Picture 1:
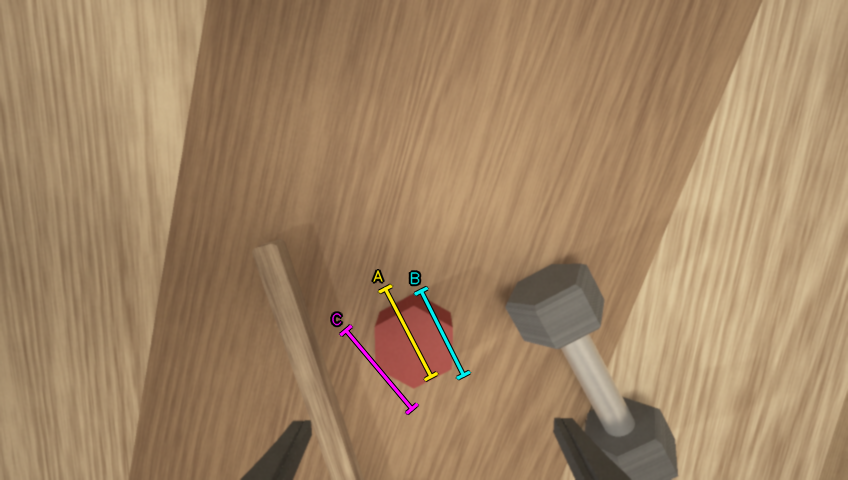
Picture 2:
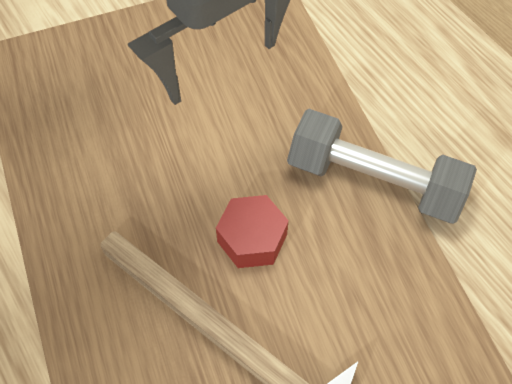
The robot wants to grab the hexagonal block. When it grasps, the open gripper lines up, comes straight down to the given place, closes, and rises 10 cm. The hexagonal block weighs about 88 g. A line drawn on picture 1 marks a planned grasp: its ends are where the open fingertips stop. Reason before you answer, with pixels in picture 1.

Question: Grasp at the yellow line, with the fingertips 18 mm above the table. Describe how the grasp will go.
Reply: Open fingertips: (385, 288) and (431, 376)
Way in: clear.
The fingers overlap it by 14 mm from their tips.
Width at the pads: 60 mm
Once gripped, the pads press on it head-on.
Weight: about 88 g
Center of mass: (414, 339), 2 mm horizontally from the middle of where it's gripped
The pads can hold that.
Answer: It's held firmly, and lifts cleanly.
